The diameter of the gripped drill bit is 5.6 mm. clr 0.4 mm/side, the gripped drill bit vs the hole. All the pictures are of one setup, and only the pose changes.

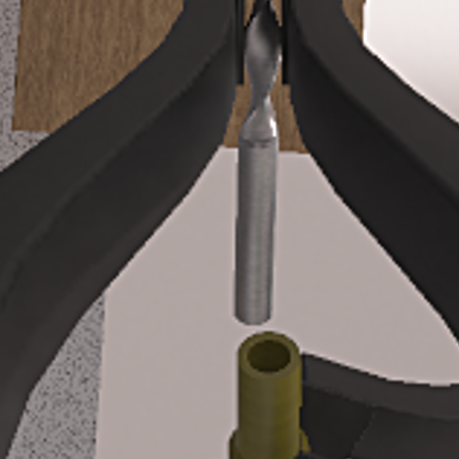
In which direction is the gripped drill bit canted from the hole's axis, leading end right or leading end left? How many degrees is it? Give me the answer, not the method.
Left, 1.6°
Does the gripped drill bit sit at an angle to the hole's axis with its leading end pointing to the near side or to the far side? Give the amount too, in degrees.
Near side, 5.1°
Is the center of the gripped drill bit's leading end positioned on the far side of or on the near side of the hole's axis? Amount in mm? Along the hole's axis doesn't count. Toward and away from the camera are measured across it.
Near side, 2.3 mm

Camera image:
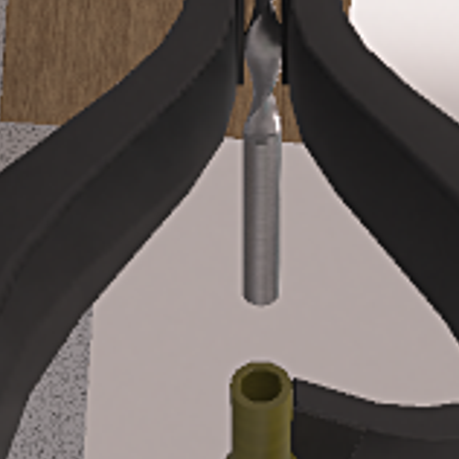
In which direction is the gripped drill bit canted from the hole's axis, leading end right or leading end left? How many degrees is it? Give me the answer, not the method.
Left, 0.2°
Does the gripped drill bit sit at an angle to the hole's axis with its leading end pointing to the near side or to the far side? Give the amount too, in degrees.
0.0°
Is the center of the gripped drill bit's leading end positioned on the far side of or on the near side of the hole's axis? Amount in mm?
Near side, 1.2 mm

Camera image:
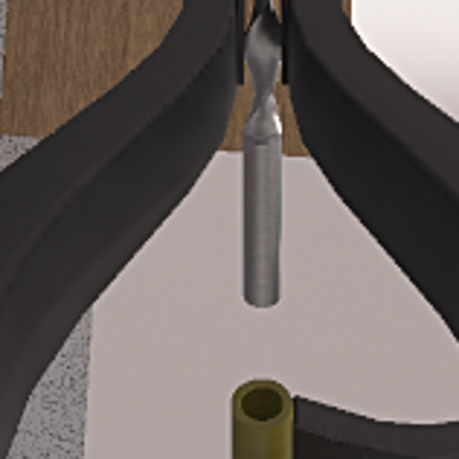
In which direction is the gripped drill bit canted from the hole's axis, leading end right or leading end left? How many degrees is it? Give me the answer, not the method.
0.0°
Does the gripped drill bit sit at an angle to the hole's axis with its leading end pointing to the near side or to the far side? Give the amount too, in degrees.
0.0°
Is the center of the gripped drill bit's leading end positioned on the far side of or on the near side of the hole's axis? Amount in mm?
0.0 mm

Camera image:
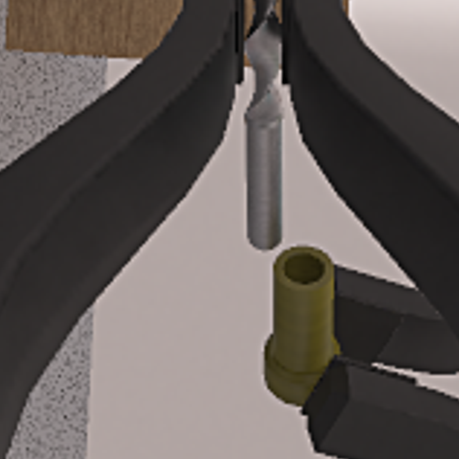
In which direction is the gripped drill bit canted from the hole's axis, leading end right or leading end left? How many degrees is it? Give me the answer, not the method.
Right, 0.3°
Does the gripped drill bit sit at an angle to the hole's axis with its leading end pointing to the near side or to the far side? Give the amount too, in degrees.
Far side, 10.8°
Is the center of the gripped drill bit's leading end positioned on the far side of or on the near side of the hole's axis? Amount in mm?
Far side, 3.3 mm

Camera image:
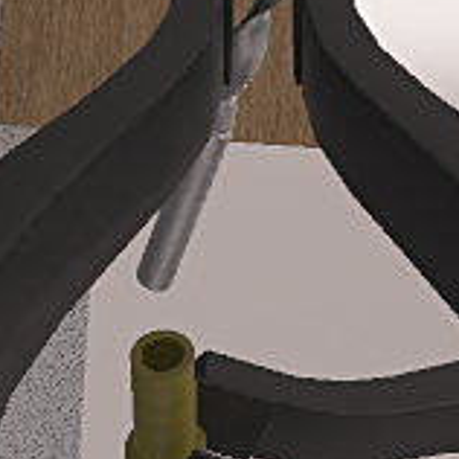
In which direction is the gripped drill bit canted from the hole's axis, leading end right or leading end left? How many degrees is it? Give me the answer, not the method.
Left, 19.2°
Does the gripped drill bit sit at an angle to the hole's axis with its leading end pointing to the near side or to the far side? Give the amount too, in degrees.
Far side, 2.5°
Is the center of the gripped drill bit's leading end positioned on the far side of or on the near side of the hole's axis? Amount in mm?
Far side, 3.9 mm

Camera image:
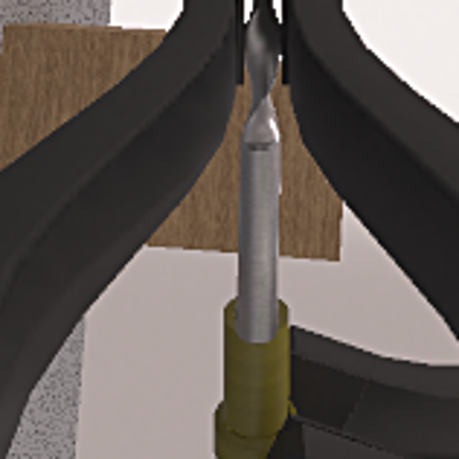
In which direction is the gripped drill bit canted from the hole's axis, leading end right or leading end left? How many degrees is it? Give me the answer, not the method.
Left, 0.5°
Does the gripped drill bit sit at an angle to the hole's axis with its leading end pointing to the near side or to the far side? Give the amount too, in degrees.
Near side, 6.0°
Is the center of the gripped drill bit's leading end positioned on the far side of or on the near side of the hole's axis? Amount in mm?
Near side, 5.2 mm

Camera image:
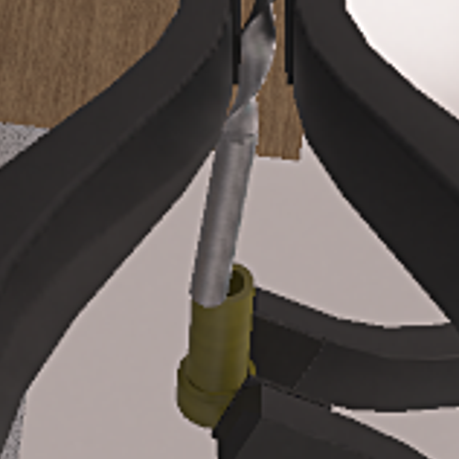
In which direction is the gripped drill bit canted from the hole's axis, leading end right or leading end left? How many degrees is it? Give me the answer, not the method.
Left, 5.8°
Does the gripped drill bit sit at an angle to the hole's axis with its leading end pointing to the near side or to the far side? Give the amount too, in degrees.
Near side, 0.4°
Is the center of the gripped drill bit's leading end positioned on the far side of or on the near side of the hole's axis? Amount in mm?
Near side, 6.1 mm

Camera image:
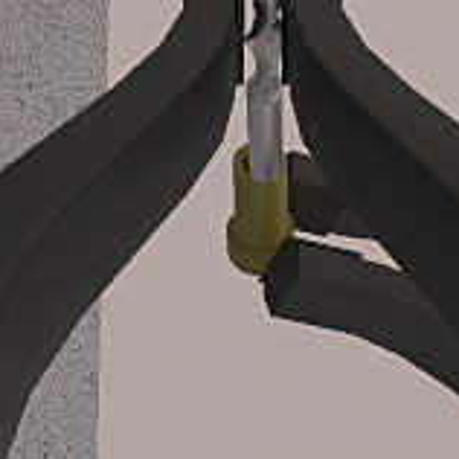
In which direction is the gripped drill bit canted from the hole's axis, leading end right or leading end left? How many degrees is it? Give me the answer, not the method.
Right, 0.4°
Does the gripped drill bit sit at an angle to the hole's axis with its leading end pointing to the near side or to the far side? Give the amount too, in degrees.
Far side, 16.8°
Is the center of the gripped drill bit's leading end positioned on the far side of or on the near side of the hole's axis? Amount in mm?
Near side, 4.6 mm
